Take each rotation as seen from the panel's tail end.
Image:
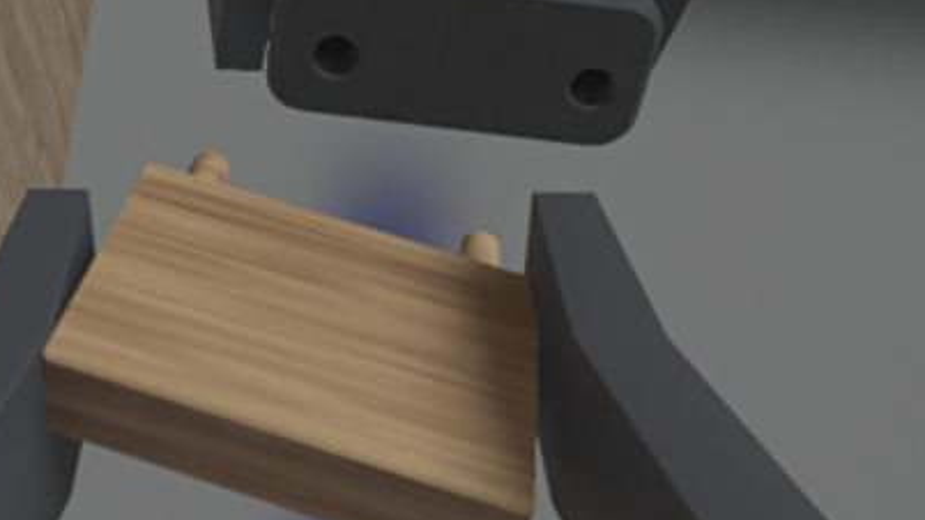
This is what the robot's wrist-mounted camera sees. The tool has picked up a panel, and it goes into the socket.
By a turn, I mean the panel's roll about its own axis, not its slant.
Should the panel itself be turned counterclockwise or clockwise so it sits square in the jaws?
Counterclockwise

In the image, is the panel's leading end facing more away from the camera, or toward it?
Away
